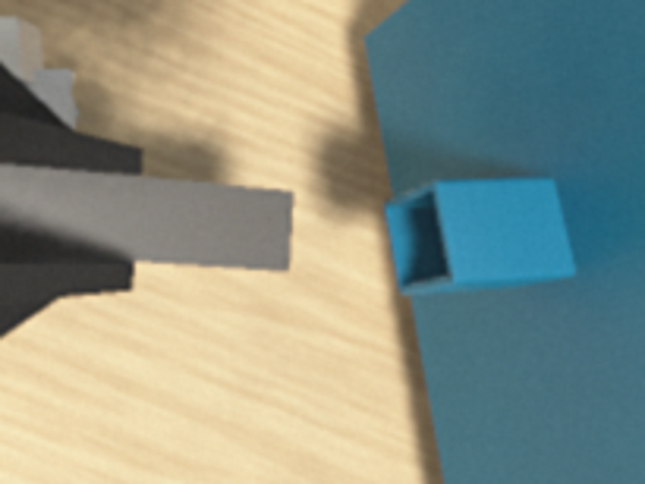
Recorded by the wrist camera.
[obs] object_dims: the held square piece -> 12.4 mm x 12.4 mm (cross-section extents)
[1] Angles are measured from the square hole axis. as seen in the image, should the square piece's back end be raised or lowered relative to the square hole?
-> it should be lowered.

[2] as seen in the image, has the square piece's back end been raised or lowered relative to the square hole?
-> it's been raised.

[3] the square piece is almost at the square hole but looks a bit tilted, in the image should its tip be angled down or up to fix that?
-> its tip should be angled up.

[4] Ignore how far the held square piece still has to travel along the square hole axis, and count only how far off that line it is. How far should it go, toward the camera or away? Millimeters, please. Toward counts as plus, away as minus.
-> +8.2 mm

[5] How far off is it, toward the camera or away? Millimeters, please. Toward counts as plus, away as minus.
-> -8.2 mm

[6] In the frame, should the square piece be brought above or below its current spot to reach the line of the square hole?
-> Below

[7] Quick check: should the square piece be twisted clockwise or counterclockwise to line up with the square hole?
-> counterclockwise
